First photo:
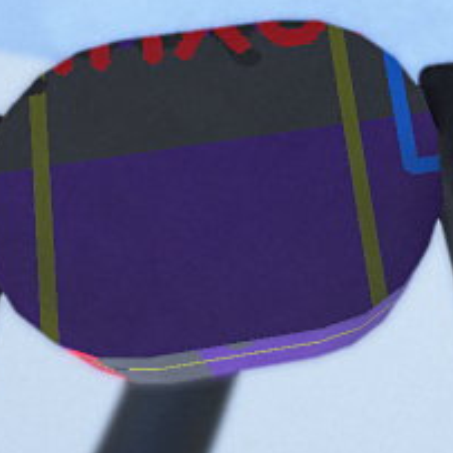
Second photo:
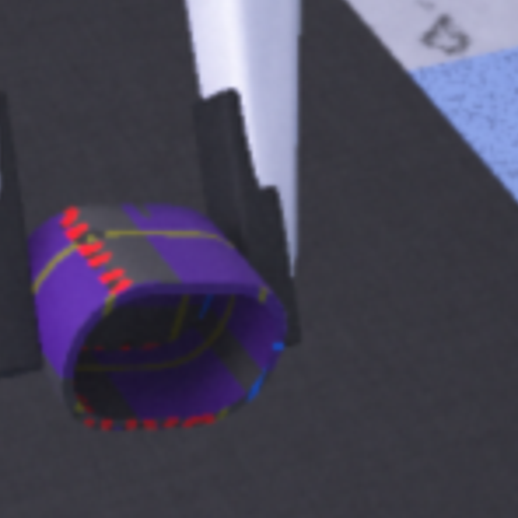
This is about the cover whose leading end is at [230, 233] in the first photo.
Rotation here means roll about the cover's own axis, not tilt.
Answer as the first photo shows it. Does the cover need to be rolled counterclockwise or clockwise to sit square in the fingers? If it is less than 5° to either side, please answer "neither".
neither
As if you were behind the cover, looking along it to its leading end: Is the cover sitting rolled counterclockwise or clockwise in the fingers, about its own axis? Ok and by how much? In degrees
Counterclockwise, 2°
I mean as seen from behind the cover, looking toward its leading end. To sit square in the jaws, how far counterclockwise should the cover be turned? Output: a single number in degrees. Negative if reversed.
-2
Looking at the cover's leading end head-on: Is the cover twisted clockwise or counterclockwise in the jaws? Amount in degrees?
Clockwise, 2°
